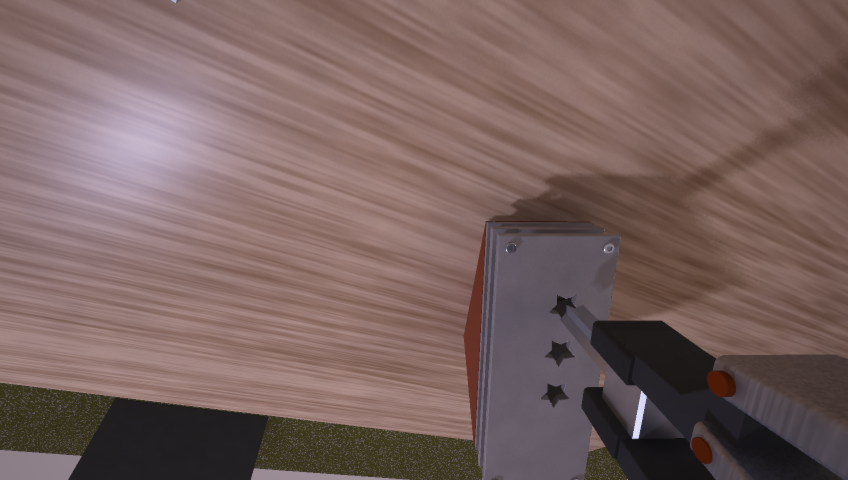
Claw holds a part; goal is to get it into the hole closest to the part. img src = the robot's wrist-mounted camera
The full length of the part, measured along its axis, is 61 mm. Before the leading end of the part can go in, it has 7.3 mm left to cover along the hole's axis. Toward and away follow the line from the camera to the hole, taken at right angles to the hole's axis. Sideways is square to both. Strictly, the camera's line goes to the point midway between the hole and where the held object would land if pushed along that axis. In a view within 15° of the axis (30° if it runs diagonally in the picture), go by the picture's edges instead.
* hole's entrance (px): (565, 307)
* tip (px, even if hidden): (572, 314)
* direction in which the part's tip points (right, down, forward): [-0.02, -0.25, 0.97]
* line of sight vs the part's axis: 35°
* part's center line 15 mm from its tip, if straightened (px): (588, 331)
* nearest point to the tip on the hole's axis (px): (572, 314)
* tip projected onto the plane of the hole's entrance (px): (566, 307)
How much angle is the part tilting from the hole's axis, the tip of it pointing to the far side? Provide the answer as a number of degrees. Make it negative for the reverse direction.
0
